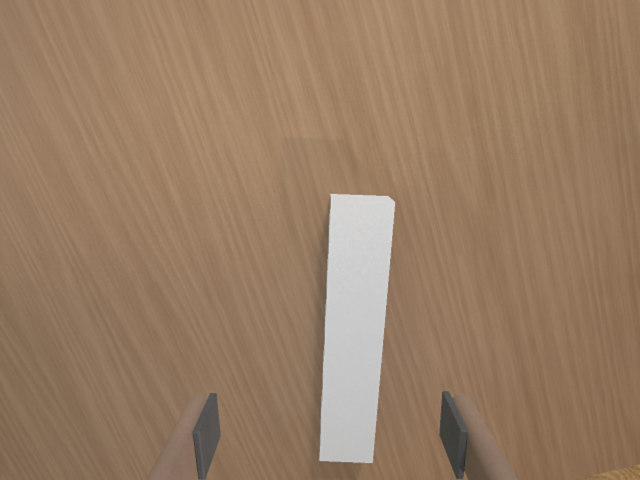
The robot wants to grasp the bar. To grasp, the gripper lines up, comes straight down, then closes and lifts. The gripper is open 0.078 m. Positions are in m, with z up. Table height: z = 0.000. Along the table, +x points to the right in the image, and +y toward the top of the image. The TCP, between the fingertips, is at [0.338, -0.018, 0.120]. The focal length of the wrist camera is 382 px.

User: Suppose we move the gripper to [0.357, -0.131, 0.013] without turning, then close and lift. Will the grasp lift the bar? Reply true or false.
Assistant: true

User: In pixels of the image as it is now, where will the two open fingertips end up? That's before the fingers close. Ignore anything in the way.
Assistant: [297, 447] and [409, 447]

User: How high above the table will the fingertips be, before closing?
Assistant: 0.013 m

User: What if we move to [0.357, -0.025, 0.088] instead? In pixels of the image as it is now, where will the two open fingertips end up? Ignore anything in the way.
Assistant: [282, 377] and [461, 376]

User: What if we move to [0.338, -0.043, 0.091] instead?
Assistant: [240, 418] and [416, 417]
